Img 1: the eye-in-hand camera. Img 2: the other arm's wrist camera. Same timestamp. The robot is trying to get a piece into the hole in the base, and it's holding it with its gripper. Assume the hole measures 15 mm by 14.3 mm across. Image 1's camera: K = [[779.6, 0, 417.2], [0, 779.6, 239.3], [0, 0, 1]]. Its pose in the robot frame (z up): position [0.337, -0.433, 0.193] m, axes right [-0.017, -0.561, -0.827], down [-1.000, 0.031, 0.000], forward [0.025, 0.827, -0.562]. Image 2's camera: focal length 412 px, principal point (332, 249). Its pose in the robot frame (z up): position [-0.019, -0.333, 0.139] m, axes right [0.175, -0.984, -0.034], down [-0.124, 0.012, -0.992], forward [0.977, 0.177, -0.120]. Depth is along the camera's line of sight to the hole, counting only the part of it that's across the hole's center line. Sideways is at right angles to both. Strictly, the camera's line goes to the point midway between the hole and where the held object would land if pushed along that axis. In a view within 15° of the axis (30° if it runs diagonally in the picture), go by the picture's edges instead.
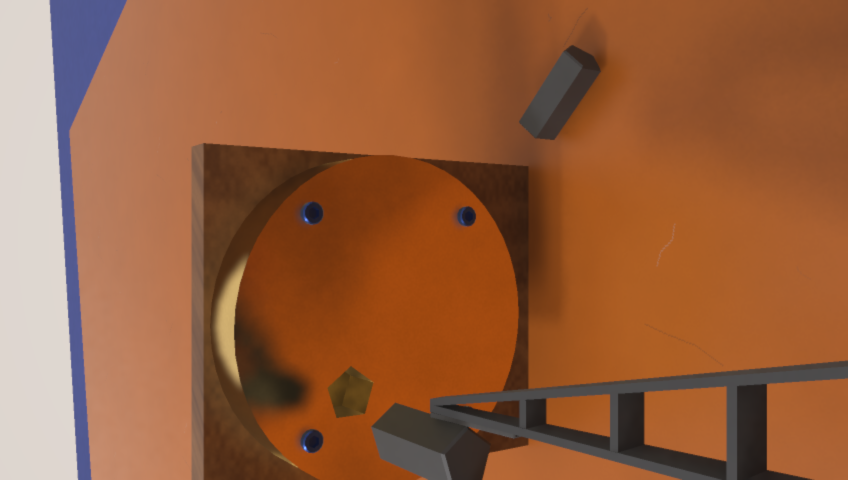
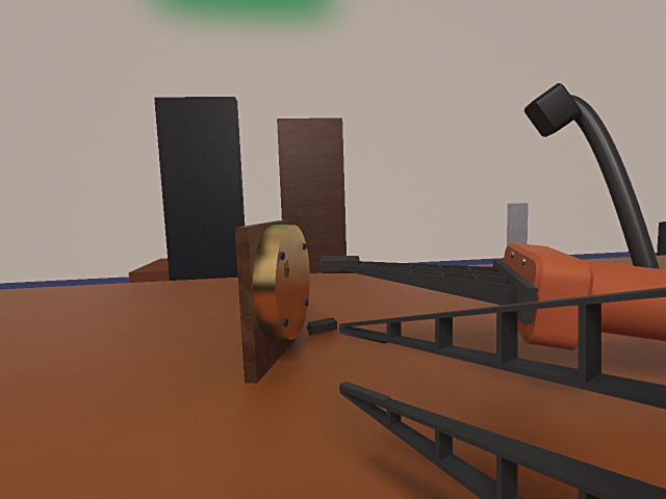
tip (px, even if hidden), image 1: (393, 431)
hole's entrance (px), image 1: (350, 393)
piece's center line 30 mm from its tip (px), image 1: (467, 459)
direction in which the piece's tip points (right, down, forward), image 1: [-0.56, 0.00, 0.83]
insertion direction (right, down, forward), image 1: [-0.56, 0.00, 0.83]
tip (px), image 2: (320, 265)
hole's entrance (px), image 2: (286, 269)
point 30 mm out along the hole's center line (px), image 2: (322, 269)
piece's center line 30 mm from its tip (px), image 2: (358, 265)
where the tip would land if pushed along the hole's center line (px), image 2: (285, 265)
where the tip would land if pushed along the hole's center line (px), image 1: (337, 410)
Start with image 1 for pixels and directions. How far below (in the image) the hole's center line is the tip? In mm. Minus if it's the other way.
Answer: 5.5
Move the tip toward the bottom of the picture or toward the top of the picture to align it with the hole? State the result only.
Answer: up
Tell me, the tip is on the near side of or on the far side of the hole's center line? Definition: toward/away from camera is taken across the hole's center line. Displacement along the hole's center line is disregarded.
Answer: near side
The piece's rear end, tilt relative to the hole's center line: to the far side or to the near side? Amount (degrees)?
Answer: 0 degrees
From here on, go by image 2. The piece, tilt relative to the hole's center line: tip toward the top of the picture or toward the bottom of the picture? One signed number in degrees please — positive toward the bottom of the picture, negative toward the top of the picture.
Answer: 0
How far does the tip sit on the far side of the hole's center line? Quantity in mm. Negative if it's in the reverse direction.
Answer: -4.9
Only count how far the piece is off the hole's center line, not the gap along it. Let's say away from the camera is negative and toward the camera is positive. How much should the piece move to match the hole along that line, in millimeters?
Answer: -4.9 mm
